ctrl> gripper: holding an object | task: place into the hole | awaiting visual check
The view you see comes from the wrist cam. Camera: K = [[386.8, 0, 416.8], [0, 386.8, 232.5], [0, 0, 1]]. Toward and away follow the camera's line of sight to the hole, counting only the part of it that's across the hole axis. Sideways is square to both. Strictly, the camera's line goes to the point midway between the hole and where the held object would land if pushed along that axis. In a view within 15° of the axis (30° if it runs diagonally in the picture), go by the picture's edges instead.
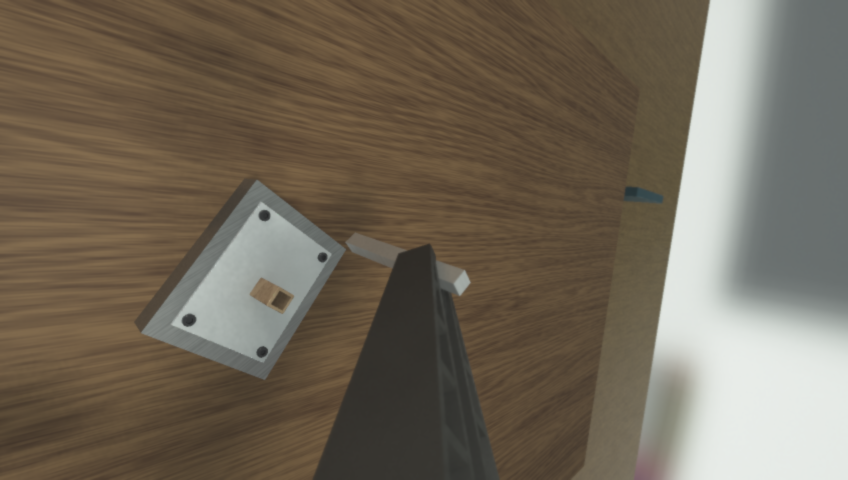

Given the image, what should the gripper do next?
Tilt the object's rear end 4° up in the image, pivoting on its tip. Twist it 14° counterclockwise, as seen from its rear end. Shift the object 42 mm down in the image and 6 mm toward the camera. Then push it straight in.
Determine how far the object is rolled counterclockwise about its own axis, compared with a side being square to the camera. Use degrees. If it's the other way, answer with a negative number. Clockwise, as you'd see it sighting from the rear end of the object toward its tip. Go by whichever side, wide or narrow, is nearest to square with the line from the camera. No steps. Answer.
-30
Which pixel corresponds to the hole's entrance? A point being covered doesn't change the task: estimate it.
[281, 300]
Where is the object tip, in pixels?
[353, 242]
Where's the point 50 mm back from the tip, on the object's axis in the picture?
[420, 267]
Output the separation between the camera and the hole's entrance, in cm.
22.6 cm
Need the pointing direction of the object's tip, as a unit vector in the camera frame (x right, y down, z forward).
[-0.68, -0.20, 0.70]
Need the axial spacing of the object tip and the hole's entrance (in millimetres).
32 mm
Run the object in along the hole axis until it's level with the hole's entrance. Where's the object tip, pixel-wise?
[321, 234]
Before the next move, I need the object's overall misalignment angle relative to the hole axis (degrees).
4°
